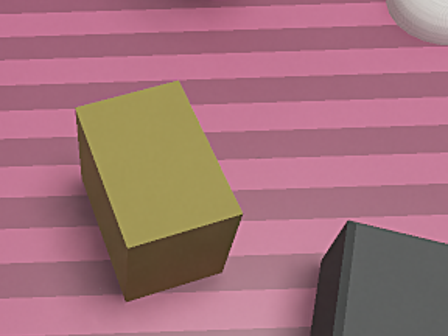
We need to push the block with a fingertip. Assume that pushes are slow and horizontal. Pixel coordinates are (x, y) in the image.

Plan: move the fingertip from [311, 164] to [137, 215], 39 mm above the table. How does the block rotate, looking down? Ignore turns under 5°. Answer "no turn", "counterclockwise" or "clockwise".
clockwise

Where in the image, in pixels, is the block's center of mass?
[151, 193]

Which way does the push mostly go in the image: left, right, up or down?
left
